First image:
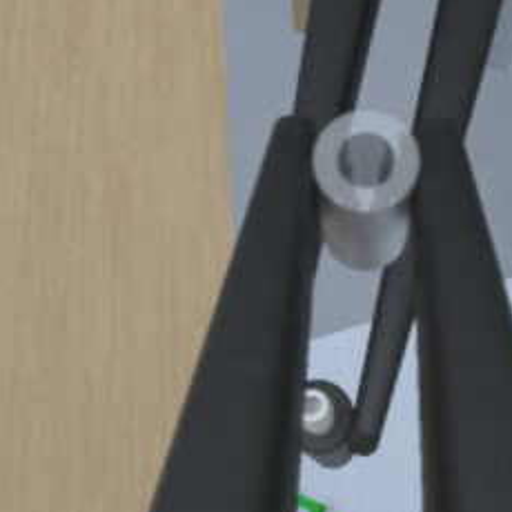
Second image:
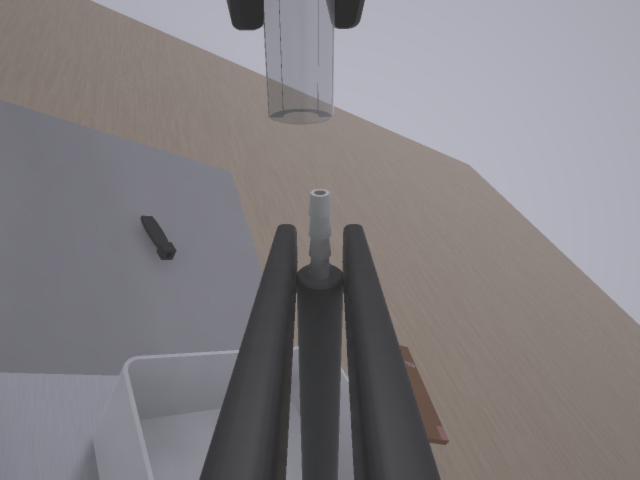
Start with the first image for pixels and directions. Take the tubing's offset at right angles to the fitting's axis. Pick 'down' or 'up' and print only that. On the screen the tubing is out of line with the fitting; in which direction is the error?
up
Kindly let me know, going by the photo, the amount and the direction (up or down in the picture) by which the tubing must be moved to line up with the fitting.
Down, 21.6 mm
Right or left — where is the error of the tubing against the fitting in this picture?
Right
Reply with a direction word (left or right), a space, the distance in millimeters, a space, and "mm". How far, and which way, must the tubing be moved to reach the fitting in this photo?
left 8.3 mm
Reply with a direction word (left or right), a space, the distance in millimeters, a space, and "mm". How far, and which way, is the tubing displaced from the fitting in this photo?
right 8.3 mm
